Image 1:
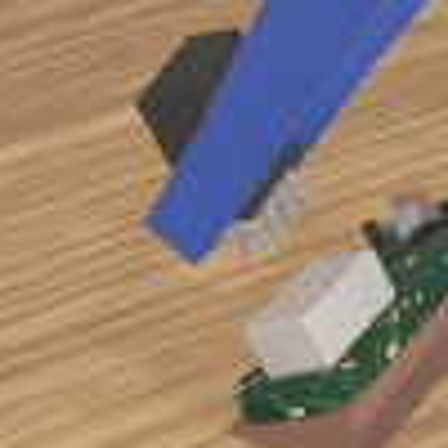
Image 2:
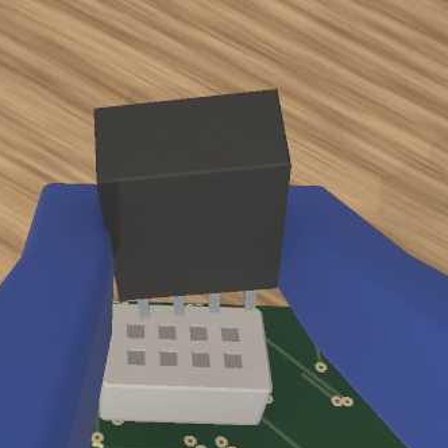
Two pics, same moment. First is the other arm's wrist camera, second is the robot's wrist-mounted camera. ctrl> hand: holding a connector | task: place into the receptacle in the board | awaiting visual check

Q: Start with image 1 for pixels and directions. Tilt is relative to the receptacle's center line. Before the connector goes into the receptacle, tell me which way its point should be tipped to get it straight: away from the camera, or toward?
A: Toward

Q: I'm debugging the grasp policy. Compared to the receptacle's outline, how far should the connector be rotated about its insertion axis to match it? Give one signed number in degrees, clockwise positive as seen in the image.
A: 1.7°

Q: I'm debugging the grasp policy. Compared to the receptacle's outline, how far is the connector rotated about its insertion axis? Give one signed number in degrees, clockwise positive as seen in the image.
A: -1.7°
